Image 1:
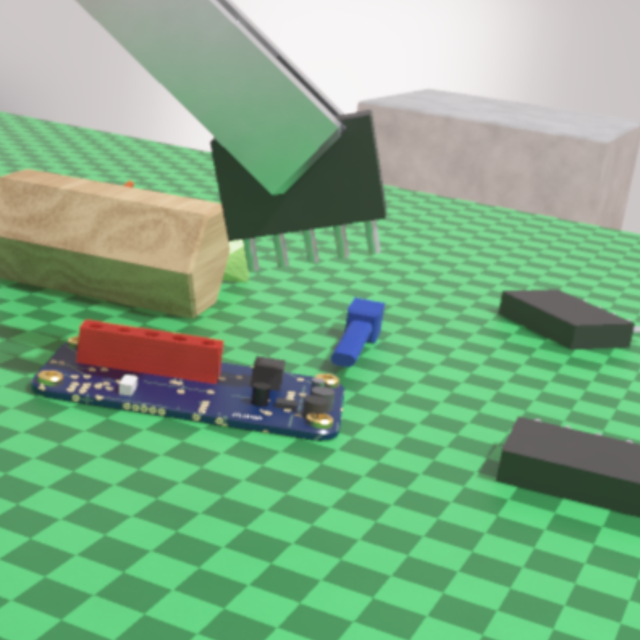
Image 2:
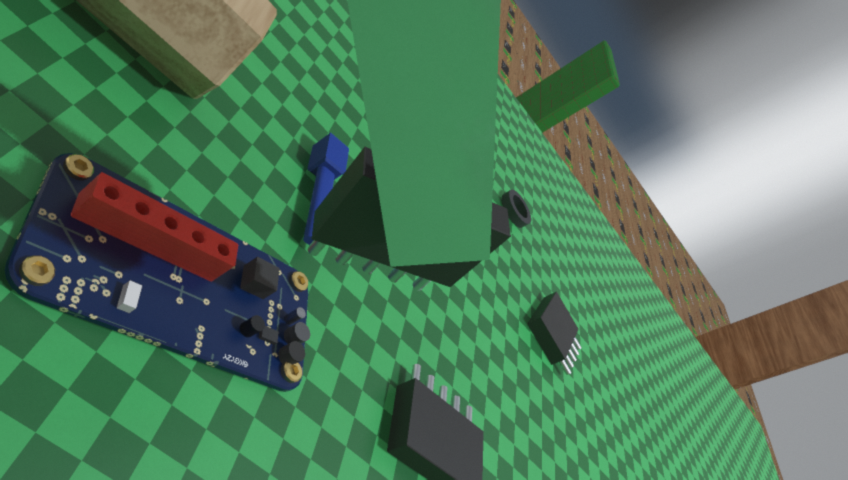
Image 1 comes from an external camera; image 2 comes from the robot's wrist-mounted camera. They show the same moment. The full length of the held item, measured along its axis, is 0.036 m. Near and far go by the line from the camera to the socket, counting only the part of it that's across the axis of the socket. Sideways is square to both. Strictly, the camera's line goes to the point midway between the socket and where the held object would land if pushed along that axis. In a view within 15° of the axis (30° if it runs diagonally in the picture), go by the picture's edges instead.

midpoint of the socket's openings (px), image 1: (151, 333)
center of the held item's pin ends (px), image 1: (313, 261)
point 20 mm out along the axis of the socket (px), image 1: (158, 265)
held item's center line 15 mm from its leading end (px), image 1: (304, 205)
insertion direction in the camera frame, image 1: [-0.11, 0.95, 0.30]
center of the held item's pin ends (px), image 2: (367, 269)
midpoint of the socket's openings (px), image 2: (172, 222)
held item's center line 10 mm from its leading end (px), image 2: (385, 250)
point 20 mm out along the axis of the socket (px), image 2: (219, 185)
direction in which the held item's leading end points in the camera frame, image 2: [-0.55, 0.53, 0.64]
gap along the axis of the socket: 29.2 mm
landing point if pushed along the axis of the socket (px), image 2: (295, 310)
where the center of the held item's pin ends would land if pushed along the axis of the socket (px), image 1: (298, 366)
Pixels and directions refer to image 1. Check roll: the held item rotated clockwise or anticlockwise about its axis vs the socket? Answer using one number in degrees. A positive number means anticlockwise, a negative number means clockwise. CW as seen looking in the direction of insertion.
-1
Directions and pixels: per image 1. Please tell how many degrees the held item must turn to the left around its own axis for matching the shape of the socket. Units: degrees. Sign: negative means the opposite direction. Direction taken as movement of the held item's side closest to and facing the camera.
-1
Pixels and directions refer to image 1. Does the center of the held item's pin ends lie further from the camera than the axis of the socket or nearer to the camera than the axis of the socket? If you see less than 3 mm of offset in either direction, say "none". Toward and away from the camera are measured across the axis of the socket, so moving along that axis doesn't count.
nearer
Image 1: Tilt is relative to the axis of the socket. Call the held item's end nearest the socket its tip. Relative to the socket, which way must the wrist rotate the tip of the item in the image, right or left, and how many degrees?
Left, 17 degrees
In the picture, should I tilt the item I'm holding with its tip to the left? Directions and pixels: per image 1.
Yes
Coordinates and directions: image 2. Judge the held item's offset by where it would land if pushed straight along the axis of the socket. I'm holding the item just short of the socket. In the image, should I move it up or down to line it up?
up
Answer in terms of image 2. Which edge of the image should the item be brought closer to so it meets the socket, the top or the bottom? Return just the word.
top
